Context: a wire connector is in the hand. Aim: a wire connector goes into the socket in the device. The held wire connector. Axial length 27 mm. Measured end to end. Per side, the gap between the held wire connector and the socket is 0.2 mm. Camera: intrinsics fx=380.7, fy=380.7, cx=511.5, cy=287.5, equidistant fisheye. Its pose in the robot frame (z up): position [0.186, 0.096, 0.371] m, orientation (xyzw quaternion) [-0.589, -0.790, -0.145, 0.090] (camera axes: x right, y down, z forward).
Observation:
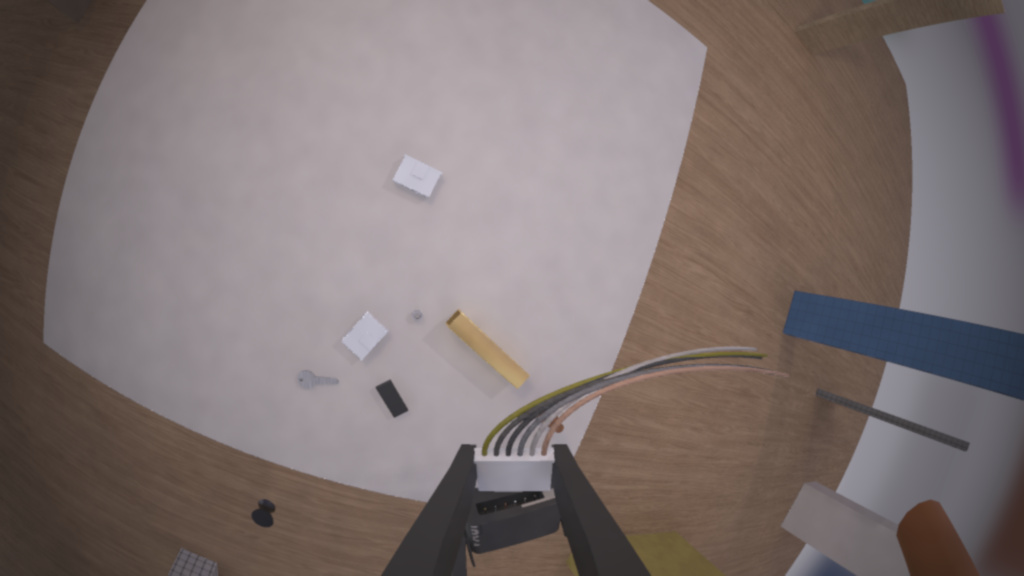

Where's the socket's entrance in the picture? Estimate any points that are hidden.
(510,501)
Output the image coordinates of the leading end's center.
(514,485)
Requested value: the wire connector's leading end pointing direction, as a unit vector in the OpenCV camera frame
[0.01, 0.92, 0.40]
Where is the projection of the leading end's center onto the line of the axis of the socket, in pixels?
(510,487)
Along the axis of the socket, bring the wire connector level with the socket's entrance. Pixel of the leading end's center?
(514,499)
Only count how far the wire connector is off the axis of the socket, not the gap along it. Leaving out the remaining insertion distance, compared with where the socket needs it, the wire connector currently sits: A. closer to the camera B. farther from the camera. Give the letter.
B
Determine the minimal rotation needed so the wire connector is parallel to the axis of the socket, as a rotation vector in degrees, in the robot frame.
[0, 0, 0]
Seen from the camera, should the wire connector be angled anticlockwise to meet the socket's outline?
Yes
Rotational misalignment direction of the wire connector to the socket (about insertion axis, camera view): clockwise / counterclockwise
clockwise
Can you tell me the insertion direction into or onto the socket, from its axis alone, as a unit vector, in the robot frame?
[0.89, 0.38, -0.26]
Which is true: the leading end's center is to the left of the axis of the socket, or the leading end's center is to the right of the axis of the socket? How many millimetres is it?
2.3 mm right
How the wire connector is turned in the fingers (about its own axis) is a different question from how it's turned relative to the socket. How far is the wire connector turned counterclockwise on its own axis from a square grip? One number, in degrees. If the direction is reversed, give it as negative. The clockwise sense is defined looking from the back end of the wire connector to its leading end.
0
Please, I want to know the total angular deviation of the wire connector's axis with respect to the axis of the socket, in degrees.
1
